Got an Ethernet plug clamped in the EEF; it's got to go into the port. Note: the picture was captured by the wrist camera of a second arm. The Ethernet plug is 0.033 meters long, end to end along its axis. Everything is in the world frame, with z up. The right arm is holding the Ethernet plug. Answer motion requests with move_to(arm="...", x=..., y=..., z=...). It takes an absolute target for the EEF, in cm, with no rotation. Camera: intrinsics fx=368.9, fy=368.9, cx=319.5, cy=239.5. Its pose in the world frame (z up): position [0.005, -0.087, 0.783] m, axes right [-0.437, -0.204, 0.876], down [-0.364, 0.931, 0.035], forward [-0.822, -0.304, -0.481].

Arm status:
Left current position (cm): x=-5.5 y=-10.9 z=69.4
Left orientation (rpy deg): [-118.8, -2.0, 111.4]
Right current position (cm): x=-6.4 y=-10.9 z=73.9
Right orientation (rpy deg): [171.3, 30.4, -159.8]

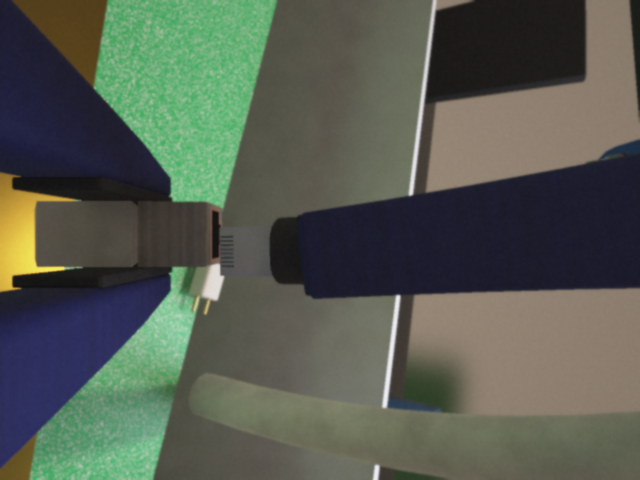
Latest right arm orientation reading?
[171.3, 30.4, -159.8]

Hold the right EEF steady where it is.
move_to(arm="right", x=-6.4, y=-10.9, z=73.9)

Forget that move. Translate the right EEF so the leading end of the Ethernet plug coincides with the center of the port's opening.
move_to(arm="right", x=-6.3, y=-11.3, z=73.4)
